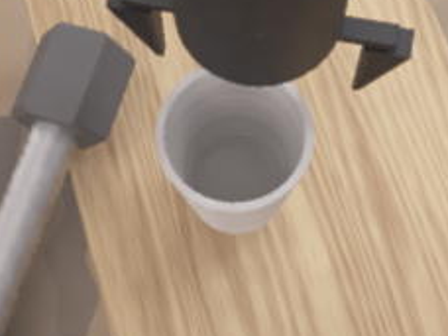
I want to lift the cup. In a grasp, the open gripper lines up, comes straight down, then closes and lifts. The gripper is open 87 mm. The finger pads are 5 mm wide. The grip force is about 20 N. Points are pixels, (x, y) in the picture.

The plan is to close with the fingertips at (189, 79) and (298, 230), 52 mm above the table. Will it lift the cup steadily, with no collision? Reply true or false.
true
